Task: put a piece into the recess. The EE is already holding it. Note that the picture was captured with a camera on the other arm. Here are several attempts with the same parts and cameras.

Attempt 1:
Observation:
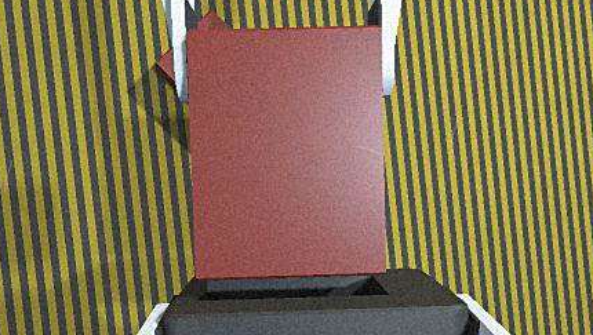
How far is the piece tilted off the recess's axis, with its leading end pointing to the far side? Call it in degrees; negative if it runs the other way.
0

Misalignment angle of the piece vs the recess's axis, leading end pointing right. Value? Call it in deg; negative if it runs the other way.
0

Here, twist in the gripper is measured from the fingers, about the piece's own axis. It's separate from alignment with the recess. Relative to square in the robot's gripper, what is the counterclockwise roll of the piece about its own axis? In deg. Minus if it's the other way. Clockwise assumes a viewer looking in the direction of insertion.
0

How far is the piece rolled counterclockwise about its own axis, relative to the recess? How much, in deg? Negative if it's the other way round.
0

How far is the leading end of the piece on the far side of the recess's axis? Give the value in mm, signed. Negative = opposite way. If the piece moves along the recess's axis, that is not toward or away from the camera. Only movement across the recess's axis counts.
0.0

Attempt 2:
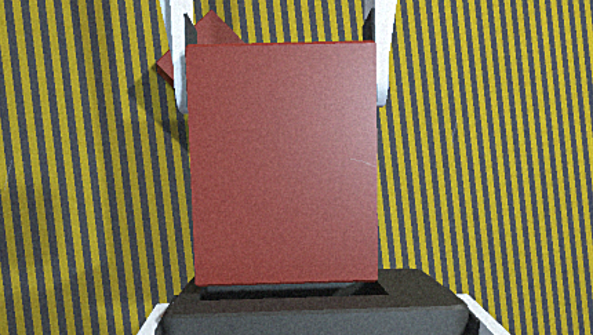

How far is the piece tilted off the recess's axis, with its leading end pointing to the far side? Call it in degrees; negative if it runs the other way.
+3

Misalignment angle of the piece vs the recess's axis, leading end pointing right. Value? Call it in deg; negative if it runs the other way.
0

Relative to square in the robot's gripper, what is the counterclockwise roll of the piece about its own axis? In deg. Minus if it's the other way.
0

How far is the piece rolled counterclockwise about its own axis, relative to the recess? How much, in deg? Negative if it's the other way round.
0

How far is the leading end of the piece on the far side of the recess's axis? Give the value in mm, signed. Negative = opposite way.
+6.5

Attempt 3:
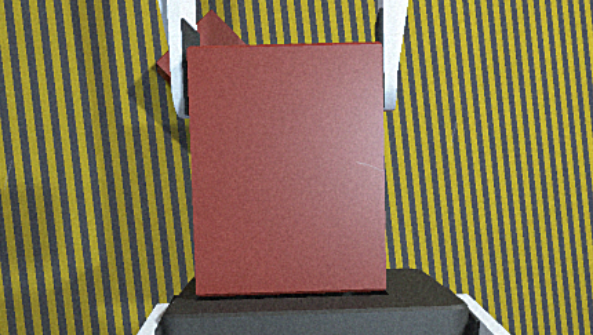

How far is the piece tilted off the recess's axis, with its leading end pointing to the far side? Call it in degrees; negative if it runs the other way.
0

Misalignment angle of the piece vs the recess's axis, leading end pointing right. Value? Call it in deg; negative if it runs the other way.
0

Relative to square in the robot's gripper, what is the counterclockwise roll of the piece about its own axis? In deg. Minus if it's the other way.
+5

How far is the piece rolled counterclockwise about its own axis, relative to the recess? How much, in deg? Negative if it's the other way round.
0

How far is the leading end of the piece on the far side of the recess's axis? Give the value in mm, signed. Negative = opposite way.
-0.2

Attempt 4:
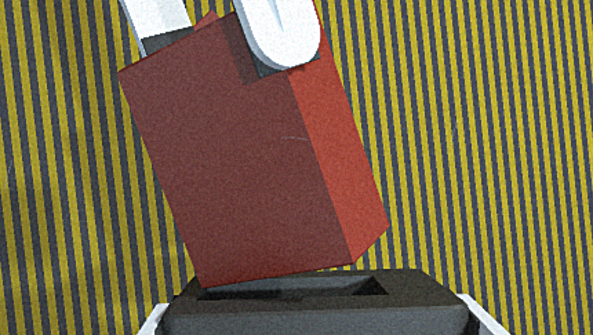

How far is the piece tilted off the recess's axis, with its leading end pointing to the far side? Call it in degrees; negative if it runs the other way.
+6

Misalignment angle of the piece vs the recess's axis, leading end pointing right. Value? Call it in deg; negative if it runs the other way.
+18

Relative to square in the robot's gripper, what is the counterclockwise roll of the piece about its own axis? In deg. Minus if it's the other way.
+26

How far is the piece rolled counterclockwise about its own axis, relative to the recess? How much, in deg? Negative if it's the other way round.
-33

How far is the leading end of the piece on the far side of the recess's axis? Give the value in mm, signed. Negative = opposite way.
-2.4

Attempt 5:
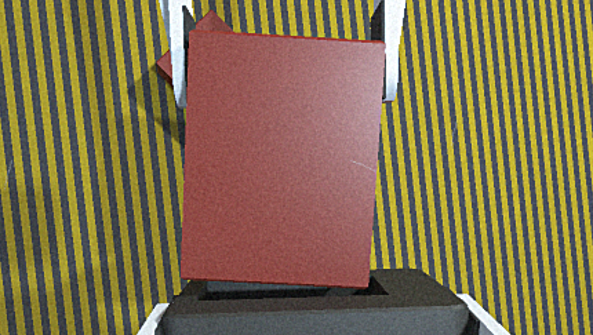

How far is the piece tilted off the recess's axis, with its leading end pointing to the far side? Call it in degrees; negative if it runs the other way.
+3

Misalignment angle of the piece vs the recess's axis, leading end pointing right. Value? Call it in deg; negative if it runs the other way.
-5

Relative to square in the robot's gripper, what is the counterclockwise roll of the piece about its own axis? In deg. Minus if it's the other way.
0

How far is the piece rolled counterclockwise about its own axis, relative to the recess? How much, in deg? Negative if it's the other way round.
0

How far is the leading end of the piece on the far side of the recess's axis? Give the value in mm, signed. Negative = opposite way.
+2.0

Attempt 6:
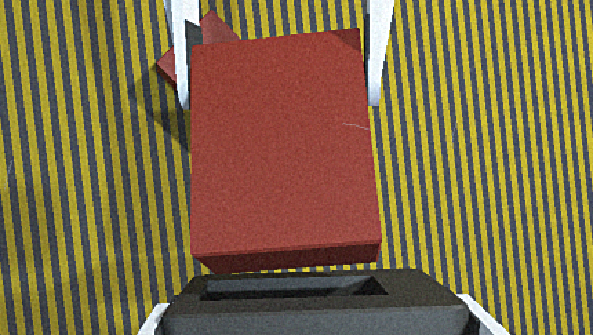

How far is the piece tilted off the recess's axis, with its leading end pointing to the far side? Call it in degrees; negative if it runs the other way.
-22

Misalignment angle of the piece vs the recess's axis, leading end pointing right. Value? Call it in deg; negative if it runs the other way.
+1

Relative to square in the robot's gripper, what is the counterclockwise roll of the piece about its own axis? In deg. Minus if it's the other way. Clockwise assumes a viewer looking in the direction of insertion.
-1

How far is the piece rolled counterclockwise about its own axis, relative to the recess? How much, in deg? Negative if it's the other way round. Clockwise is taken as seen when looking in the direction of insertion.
-6

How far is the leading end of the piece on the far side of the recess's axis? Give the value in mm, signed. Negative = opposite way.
-3.1

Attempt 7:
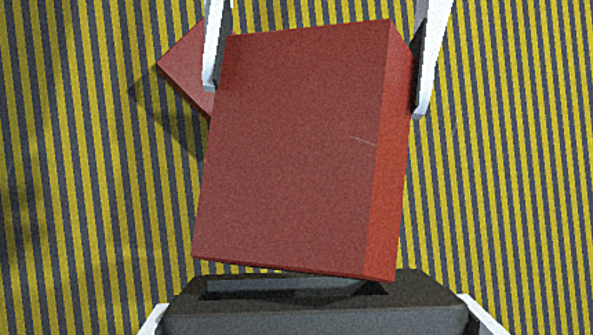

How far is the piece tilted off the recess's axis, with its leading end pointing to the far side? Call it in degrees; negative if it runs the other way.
-12

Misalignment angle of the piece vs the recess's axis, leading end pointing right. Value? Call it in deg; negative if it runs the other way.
-9

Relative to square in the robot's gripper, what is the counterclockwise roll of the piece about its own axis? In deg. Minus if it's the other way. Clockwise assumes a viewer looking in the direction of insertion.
-28

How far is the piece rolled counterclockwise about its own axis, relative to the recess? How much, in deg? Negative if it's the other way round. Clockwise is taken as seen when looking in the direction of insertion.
-28

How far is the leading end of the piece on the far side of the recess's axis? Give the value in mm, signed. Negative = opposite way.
-7.5

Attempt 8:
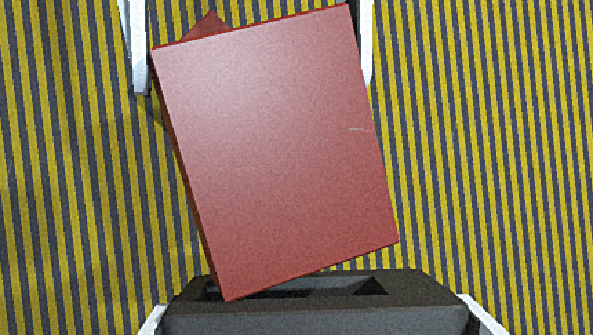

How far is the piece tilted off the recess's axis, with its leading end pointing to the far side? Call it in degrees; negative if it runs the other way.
+9

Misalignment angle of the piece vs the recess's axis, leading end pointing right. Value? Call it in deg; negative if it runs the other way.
+13

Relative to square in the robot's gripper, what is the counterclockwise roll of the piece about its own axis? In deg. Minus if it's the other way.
+1

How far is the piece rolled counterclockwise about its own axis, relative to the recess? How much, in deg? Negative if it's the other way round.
+14

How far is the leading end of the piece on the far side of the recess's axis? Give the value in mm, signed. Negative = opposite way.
+0.1
